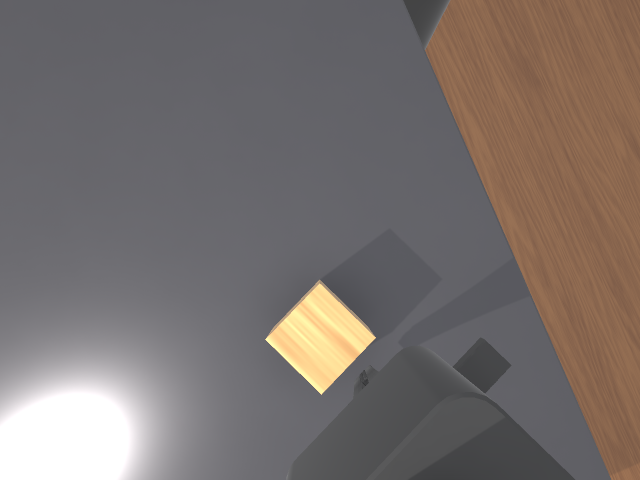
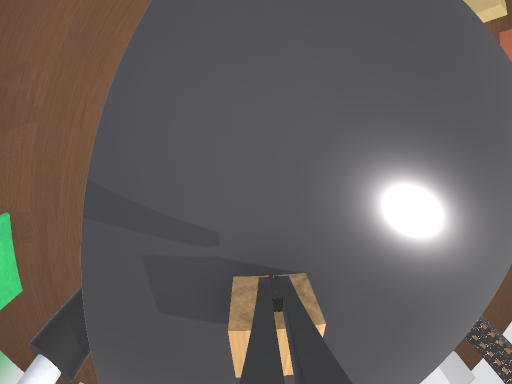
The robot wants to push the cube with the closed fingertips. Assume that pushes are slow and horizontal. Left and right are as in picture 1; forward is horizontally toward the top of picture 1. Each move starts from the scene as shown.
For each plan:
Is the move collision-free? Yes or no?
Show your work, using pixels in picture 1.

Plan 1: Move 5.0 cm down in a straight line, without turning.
Path of the gripper's tip: (366, 377) to (359, 360)
Height above the table: 3.1 cm to -1.9 cm
After 3.2 cm, a finger hits the table at (366, 369).
Answer: No

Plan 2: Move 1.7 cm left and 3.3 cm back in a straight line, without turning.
Path of the gripper's tip: (366, 377) to (340, 427)
Height above the table: 3.1 cm to 3.1 cm
Nothing is in the way.
Answer: Yes

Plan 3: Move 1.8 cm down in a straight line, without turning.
Path of the gripper's tip: (366, 377) to (363, 370)
Height above the table: 3.1 cm to 1.3 cm
Nothing is in the way.
Answer: Yes

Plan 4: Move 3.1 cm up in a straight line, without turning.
Path of the gripper's tip: (366, 377) to (371, 390)
Height above the table: 3.1 cm to 6.2 cm
Nothing is in the way.
Answer: Yes
